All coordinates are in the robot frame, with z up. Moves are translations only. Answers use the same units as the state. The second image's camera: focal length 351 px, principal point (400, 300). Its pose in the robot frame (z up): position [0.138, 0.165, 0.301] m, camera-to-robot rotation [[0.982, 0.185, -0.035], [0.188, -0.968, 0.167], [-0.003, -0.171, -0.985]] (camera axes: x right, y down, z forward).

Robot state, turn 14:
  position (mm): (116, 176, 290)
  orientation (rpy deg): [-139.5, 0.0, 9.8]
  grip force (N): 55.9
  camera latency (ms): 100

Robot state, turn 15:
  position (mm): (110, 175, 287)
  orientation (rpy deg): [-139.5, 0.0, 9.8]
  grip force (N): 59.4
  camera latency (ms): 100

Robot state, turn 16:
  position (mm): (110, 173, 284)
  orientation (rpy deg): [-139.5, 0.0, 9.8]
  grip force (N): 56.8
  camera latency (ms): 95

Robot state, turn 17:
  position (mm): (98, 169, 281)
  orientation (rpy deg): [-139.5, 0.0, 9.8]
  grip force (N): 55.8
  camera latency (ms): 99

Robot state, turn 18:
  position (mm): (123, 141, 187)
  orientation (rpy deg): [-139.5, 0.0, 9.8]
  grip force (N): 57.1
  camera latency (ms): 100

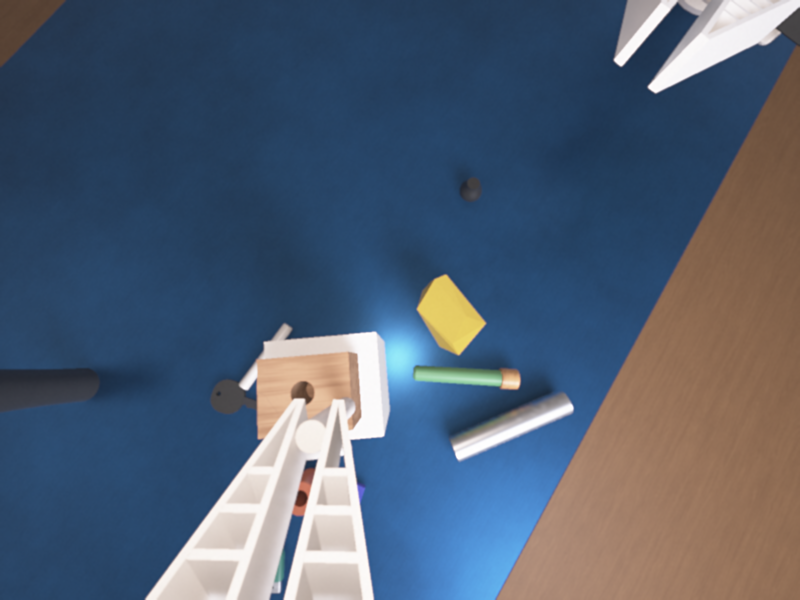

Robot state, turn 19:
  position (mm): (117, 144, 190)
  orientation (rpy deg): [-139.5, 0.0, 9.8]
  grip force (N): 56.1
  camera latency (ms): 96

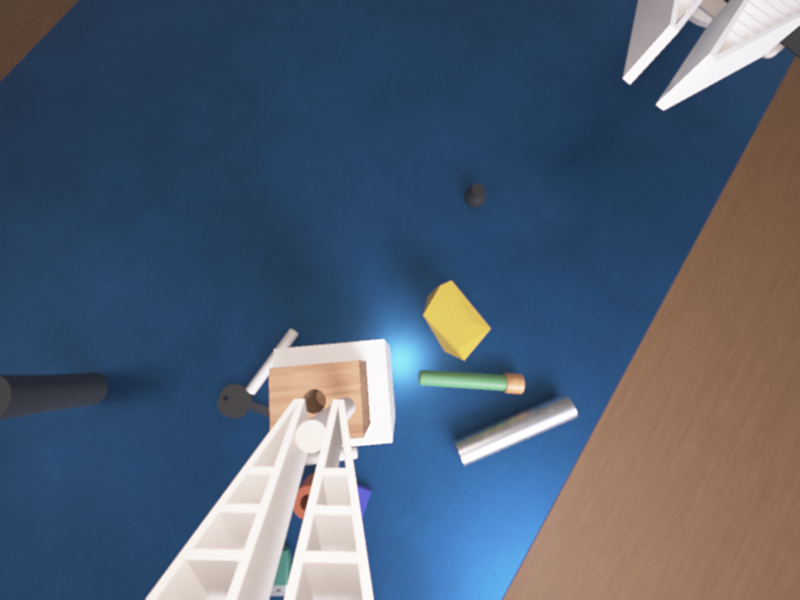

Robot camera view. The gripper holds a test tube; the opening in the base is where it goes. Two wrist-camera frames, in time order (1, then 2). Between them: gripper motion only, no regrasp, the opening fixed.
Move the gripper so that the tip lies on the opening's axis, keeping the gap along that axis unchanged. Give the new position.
(102, 143, 190)
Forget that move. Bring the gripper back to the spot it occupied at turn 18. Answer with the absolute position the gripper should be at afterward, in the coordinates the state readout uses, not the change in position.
(123, 141, 187)
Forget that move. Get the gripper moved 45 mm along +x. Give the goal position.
(162, 144, 190)
